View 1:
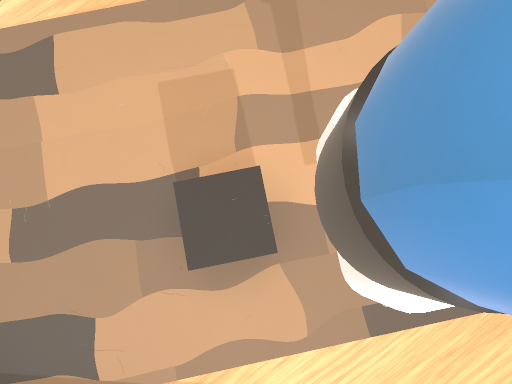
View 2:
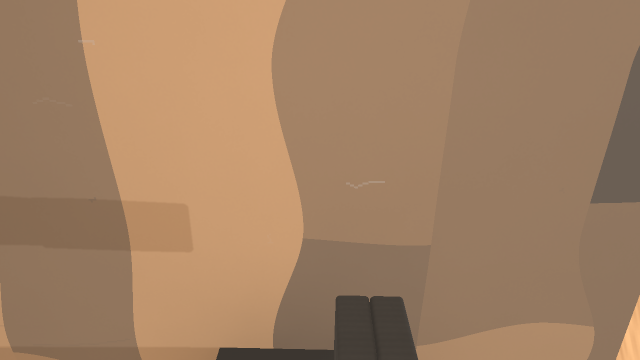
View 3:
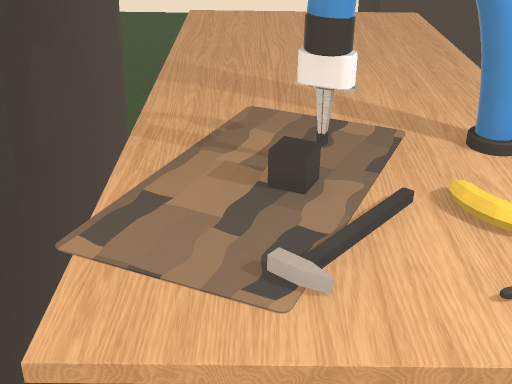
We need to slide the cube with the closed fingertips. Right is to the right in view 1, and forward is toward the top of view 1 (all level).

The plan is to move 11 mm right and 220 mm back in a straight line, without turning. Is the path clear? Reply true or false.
true
